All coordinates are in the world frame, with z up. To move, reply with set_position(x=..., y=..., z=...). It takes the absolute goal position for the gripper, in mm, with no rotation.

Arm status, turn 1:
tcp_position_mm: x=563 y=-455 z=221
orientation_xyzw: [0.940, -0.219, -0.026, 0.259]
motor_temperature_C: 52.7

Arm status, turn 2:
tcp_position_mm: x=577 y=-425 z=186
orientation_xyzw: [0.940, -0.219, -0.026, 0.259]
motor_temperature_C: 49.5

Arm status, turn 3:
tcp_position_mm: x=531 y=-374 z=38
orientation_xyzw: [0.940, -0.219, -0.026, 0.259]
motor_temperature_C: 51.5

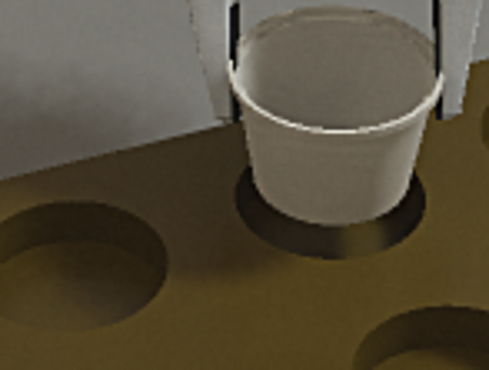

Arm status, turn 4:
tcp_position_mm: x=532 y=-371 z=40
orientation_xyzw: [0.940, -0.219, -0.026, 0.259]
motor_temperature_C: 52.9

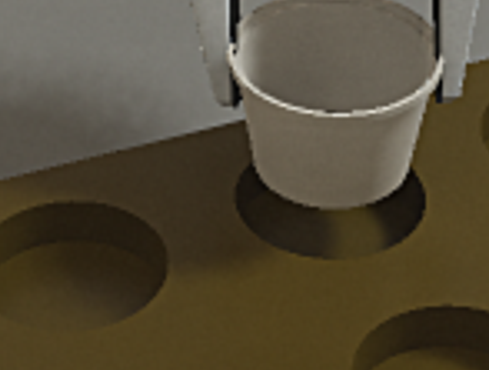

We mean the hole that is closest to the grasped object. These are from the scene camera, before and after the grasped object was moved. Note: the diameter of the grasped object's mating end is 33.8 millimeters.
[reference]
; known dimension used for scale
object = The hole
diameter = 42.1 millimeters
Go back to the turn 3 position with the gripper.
set_position(x=531, y=-374, z=38)
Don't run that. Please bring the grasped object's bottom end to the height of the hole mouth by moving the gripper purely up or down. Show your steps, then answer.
Now at x=532 y=-371 z=40
Move by x=0 y=0 z=-8
x: 532 + 0 = 532
y: -371 + 0 = -371
z: 40 - 8 = 32
Final answer: set_position(x=532, y=-371, z=32)
